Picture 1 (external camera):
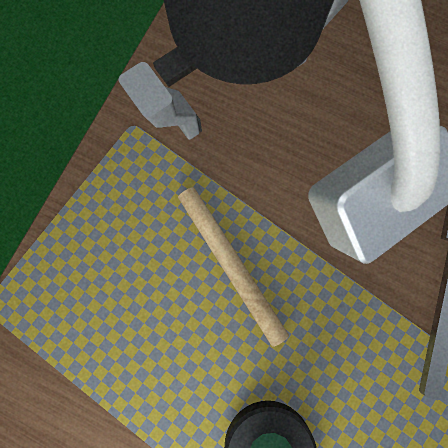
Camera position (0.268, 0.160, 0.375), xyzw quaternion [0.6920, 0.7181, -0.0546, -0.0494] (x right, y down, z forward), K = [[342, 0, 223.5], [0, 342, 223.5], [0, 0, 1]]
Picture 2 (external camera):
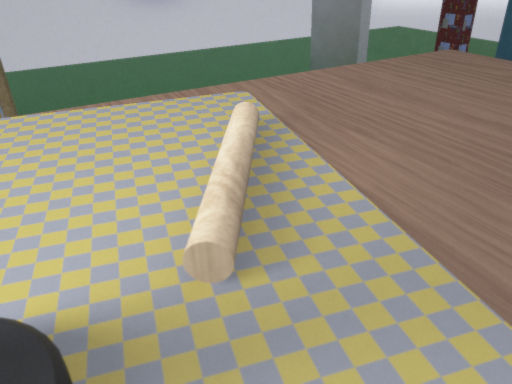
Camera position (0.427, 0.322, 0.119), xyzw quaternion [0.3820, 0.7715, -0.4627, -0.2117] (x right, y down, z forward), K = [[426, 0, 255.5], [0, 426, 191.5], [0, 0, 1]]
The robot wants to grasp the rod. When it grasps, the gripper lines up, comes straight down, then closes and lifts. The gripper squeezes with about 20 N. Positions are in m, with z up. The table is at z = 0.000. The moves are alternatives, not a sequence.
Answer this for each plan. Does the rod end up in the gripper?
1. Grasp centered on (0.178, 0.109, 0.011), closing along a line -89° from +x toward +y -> No
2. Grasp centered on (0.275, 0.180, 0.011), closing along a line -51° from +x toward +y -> Yes
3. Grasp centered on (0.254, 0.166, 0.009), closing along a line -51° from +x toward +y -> Yes
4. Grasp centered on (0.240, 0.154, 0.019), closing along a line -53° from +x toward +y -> No
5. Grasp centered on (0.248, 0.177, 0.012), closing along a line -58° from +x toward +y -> Yes
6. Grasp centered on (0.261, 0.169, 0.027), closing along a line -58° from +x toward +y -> No
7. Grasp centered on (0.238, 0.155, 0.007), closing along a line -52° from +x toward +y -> Yes
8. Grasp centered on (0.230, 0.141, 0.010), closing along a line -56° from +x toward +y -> Yes
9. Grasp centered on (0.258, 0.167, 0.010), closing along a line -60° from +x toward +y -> Yes
